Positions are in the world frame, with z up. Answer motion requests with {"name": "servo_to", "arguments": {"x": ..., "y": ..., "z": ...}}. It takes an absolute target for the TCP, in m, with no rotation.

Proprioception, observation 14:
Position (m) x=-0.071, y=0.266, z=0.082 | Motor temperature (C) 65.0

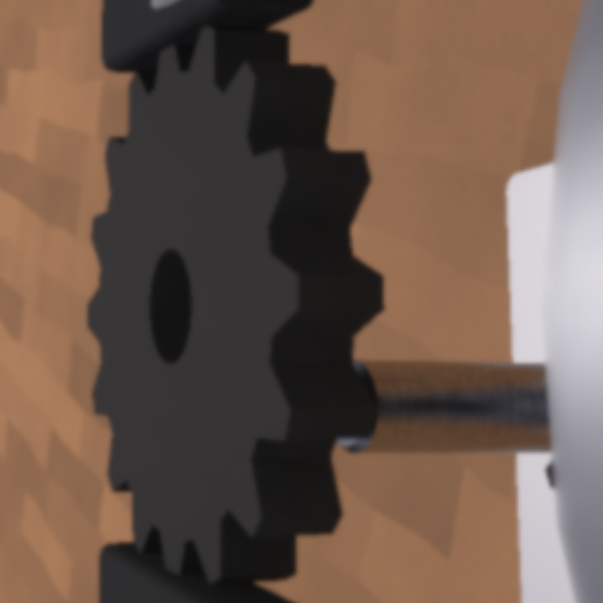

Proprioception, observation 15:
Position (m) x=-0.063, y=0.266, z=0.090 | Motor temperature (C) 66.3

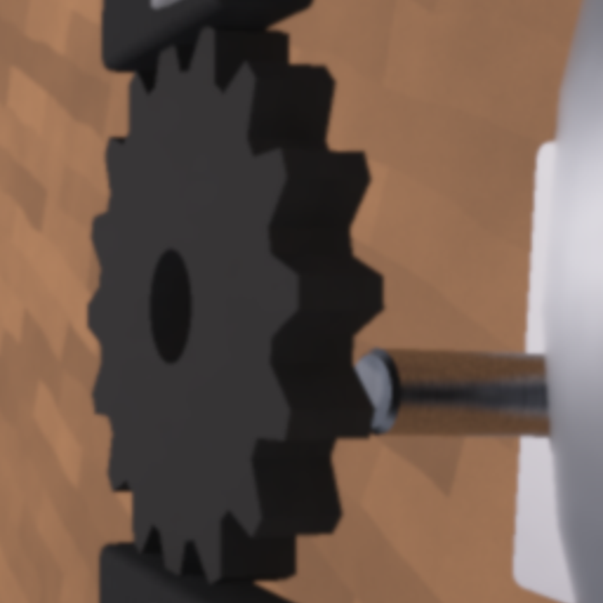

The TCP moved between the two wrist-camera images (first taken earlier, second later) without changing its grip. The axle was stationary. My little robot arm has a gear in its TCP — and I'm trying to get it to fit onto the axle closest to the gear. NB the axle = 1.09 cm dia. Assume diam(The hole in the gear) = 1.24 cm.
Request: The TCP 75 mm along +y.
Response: {"name": "servo_to", "arguments": {"x": -0.063, "y": 0.341, "z": 0.090}}

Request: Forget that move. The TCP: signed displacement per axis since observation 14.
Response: x=0.008, y=0.000, z=0.008

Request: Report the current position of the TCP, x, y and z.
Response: x=-0.063, y=0.266, z=0.090
